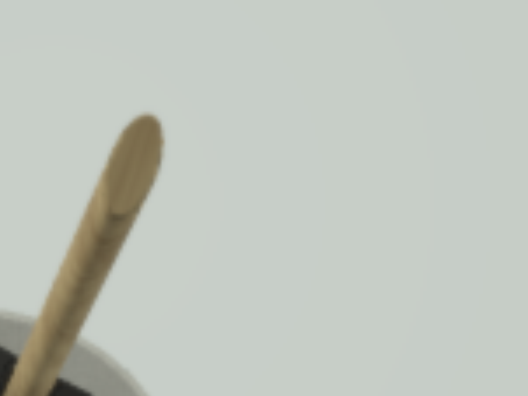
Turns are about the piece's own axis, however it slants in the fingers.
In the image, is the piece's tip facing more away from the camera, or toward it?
Toward
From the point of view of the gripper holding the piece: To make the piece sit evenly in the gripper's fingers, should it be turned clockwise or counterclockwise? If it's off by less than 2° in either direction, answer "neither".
Counterclockwise
